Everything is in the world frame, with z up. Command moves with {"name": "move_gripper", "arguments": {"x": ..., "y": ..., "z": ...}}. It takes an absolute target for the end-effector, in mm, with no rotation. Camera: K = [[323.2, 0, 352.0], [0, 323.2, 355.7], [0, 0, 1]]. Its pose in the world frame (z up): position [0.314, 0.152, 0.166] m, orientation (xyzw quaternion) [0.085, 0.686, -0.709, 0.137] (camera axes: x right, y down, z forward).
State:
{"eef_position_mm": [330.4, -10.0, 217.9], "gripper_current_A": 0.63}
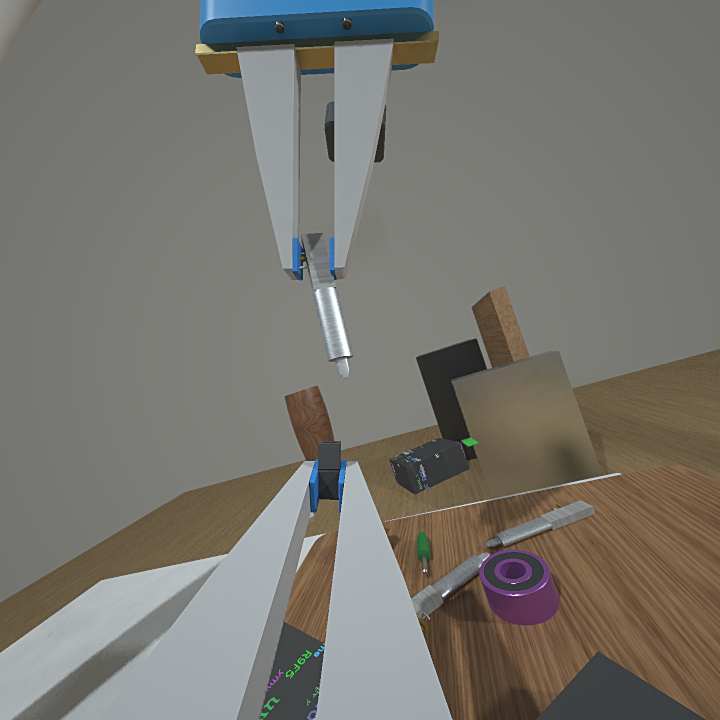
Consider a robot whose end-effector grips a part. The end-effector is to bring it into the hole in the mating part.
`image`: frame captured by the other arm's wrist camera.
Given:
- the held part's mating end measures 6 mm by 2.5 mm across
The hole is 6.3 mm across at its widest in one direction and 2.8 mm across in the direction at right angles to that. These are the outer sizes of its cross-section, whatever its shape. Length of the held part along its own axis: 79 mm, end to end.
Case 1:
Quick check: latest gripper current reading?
0.63 A
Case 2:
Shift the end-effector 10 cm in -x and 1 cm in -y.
{"name": "move_gripper", "arguments": {"x": 230.4, "y": -20.0, "z": 217.9}}
